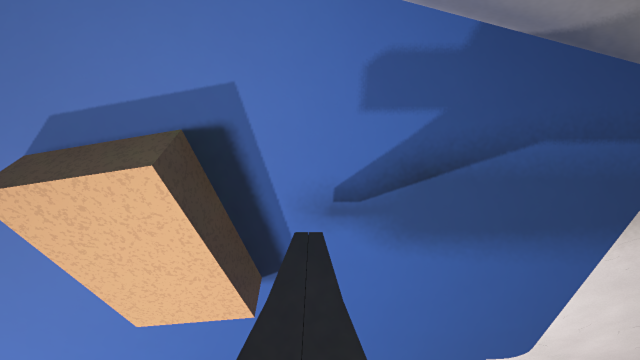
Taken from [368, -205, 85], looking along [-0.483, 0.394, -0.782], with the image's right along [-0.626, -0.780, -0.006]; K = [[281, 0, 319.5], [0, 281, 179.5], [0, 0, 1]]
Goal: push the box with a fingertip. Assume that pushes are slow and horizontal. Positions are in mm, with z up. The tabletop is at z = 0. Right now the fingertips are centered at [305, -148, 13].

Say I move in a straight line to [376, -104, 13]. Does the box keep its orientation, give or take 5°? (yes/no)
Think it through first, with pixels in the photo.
The push goes from [309, 236] to [64, 179].
In the photo, it goes mostly left.
The center of mass is at [154, 247]. Projected to the push's height, it's at [151, 252].
The push's line passes above the center of mass.
Pushing left, above the center of mass, turns it counterclockwise.
Answer: no

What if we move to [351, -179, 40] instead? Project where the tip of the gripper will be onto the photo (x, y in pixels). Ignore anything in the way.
[268, 153]

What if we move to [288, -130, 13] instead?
[301, 272]

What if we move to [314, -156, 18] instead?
[307, 223]
